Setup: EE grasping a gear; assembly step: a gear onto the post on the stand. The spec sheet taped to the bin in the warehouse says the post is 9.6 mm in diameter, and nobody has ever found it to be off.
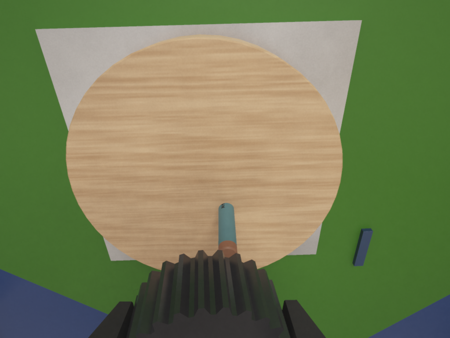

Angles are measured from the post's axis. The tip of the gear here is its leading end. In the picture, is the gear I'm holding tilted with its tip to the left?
Yes

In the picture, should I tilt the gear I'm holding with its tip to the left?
No

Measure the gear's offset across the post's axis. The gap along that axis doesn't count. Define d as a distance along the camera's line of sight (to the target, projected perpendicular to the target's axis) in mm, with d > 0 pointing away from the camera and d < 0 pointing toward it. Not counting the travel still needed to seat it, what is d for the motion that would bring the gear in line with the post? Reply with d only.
8

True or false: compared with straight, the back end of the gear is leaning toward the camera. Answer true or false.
true

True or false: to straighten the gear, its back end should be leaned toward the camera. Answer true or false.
false

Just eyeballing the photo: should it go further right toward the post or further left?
It should go further right.
